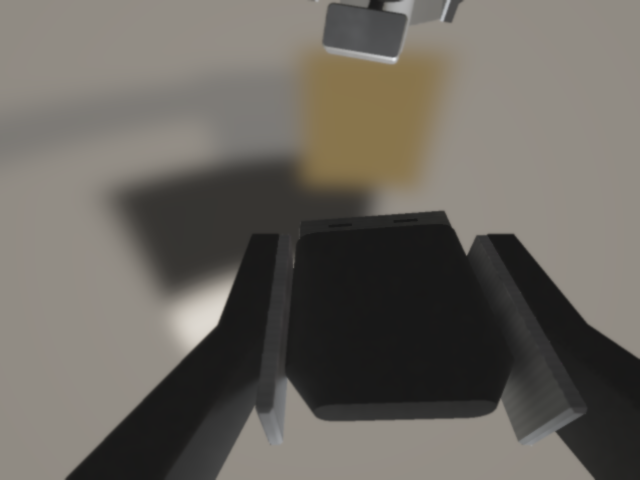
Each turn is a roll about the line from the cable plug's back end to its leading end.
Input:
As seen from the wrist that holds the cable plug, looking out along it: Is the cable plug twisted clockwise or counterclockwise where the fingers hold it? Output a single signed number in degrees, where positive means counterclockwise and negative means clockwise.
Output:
6
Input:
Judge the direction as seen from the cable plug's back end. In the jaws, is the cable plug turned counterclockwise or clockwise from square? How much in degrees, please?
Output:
6° counterclockwise
